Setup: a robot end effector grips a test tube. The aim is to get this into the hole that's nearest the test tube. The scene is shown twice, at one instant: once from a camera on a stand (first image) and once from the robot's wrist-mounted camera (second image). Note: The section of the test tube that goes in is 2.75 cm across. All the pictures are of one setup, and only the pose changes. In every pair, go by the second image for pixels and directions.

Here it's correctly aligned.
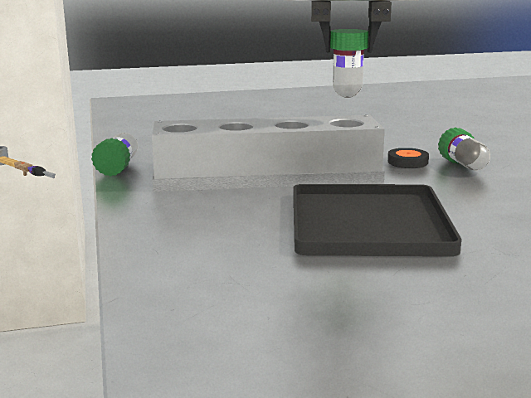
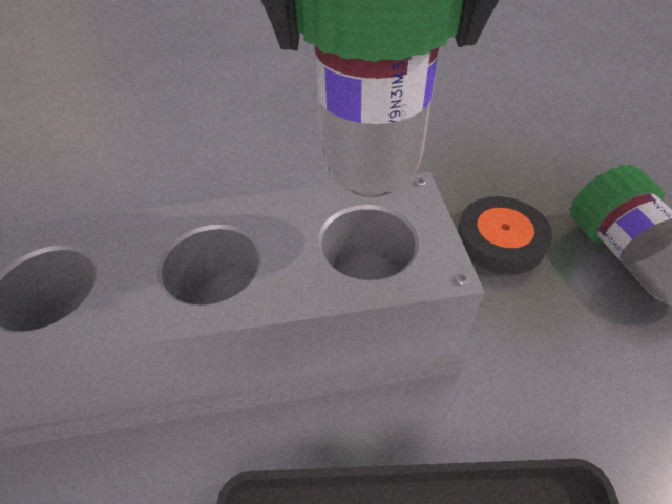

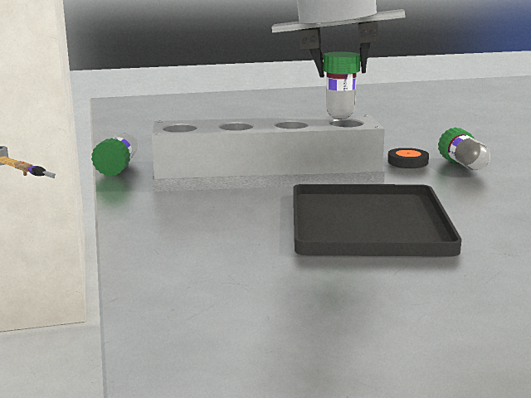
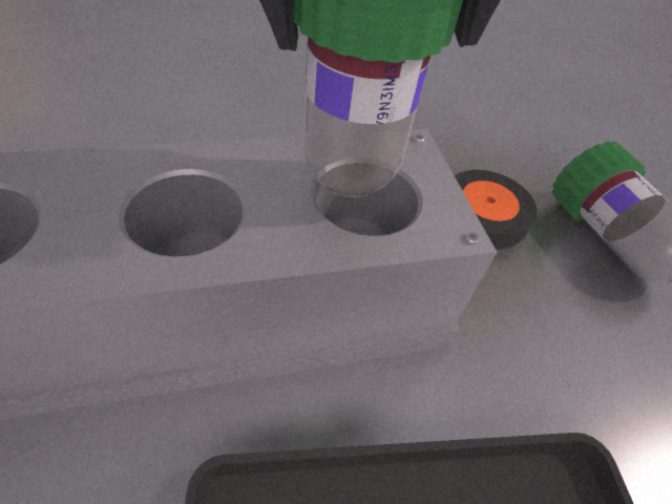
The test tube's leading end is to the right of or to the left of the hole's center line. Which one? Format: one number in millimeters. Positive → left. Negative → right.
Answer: 6.0

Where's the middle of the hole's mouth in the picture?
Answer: (367,194)

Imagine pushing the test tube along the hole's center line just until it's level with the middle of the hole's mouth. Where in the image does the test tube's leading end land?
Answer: (346,191)

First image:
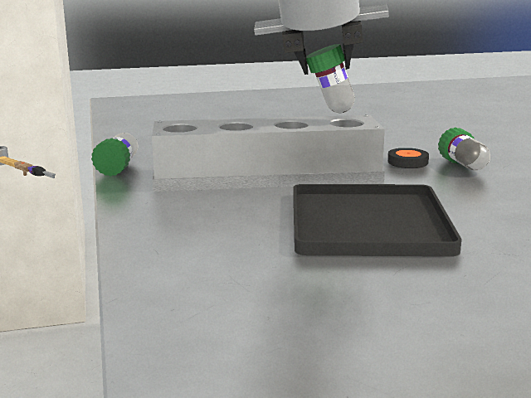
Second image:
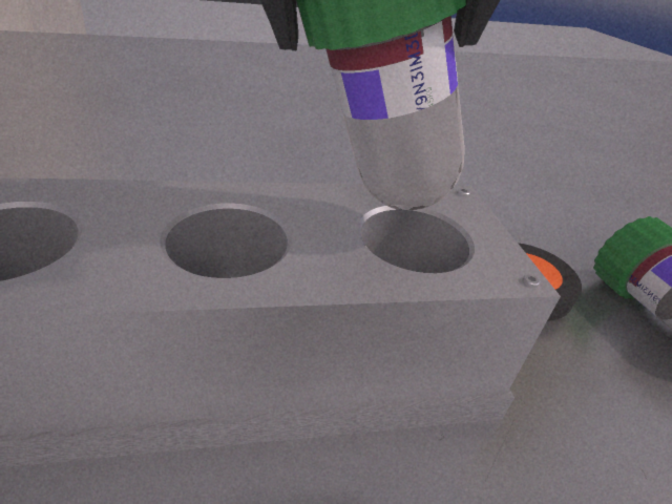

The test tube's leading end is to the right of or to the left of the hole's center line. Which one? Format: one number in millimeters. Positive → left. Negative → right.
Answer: 2.0

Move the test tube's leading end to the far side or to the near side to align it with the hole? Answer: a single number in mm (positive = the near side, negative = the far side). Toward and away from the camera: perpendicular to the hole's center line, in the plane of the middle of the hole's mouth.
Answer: 0.7

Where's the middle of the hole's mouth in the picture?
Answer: (415,235)

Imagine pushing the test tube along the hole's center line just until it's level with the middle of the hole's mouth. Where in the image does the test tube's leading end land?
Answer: (409,232)

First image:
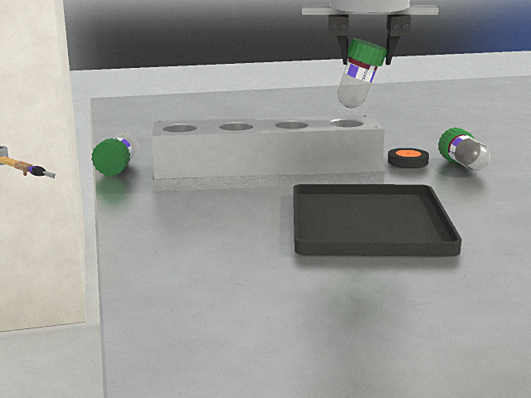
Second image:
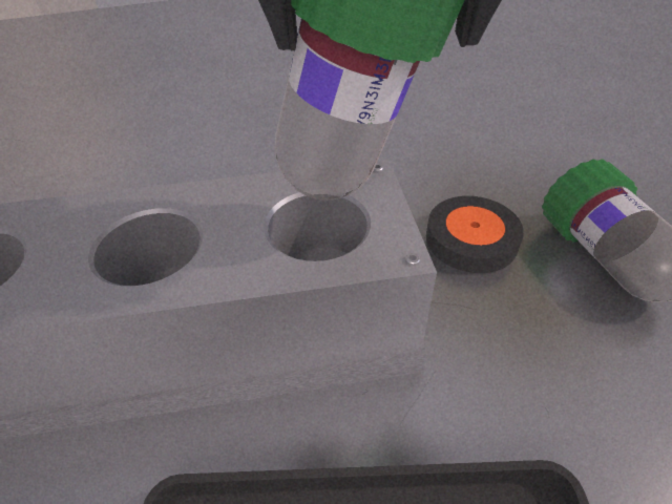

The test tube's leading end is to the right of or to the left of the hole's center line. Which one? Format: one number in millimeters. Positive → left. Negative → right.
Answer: 0.2

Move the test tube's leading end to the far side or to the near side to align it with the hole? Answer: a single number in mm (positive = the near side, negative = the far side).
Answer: -2.9

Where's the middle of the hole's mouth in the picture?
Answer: (317,222)

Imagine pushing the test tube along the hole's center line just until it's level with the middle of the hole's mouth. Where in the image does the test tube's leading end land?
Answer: (317,228)

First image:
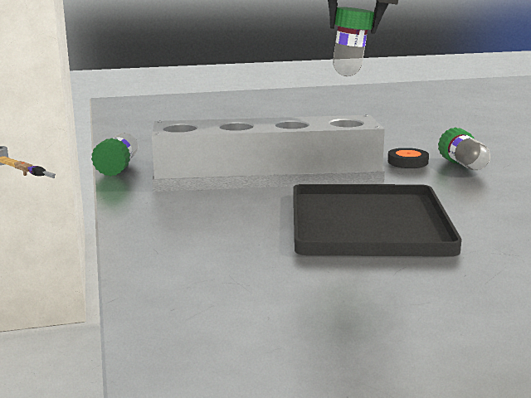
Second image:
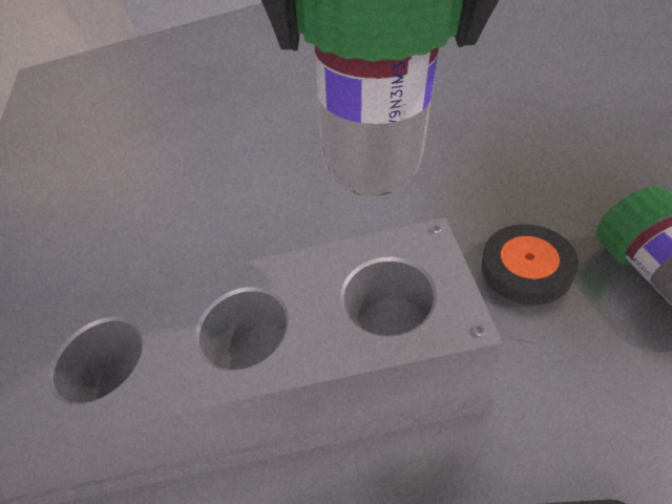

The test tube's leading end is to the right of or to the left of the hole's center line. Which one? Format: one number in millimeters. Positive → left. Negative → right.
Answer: 1.5

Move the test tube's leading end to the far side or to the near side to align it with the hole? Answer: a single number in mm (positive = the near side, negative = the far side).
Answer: 9.4

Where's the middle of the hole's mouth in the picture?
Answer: (387,294)

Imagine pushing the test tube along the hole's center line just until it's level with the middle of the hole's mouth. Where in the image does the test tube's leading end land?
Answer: (380,273)
